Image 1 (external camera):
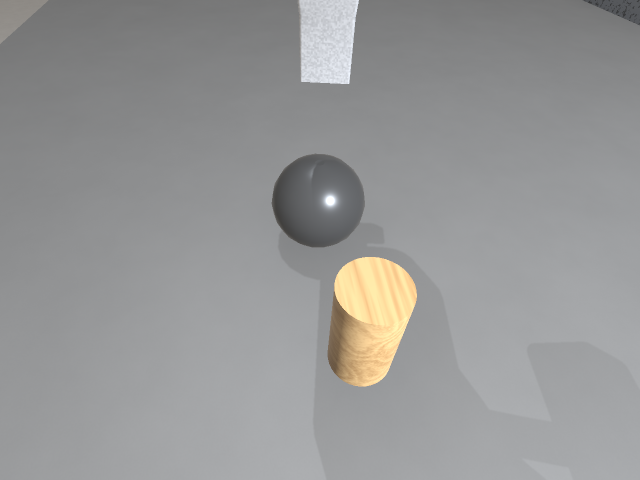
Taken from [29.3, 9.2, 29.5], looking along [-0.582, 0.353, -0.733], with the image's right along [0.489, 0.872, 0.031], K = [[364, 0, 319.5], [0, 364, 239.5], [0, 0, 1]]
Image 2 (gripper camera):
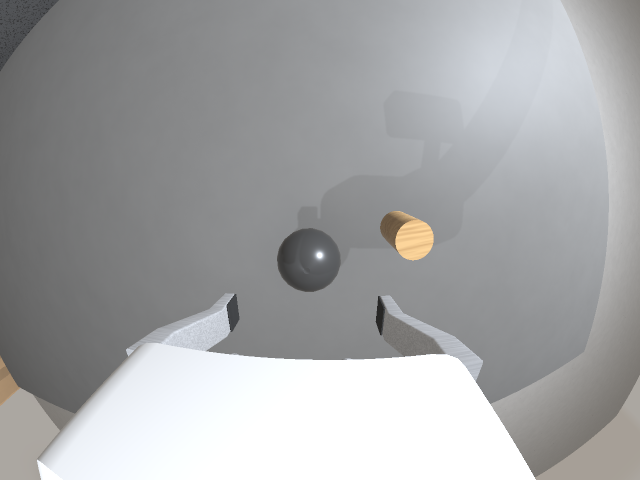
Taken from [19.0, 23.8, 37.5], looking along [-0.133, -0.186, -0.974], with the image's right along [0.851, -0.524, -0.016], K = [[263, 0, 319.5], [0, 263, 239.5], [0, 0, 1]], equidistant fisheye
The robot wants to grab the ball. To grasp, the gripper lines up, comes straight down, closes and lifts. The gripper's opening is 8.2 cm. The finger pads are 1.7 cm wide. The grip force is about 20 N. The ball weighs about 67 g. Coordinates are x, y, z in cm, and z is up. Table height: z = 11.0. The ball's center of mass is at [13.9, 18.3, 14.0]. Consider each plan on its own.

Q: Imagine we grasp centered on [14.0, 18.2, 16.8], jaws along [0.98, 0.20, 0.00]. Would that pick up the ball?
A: No

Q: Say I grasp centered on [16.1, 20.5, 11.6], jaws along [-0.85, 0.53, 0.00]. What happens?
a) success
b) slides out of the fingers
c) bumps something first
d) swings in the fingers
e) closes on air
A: c
